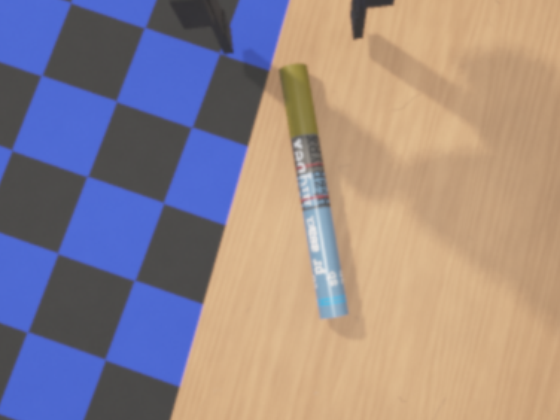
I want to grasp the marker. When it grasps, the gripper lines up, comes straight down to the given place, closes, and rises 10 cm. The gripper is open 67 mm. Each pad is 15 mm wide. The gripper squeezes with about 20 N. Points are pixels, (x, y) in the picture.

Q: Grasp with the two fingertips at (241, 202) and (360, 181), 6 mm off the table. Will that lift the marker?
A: Yes.
